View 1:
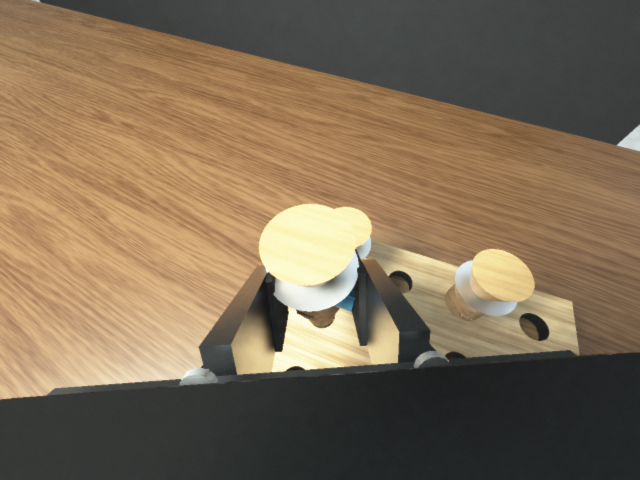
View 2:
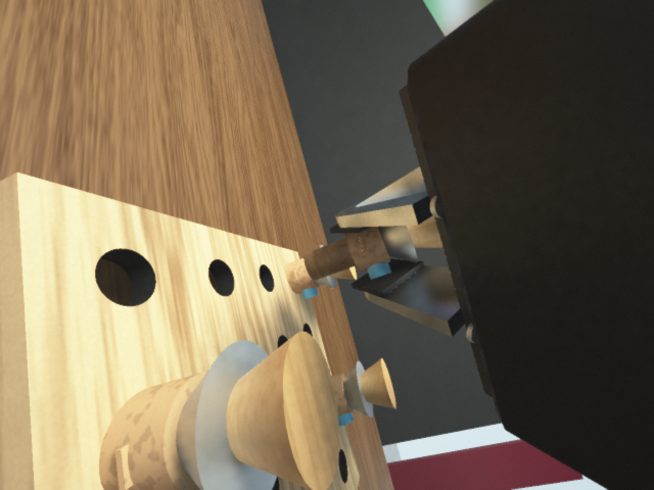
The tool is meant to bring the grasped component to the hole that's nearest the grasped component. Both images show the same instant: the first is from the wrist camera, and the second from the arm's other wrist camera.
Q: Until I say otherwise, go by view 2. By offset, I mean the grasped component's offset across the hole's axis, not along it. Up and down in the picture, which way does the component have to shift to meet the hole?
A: Up
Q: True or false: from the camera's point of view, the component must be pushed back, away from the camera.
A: True
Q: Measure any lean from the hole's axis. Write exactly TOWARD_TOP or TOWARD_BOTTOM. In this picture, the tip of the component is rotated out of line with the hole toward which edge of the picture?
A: TOWARD_BOTTOM
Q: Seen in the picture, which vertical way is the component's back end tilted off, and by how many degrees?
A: Up, 2°
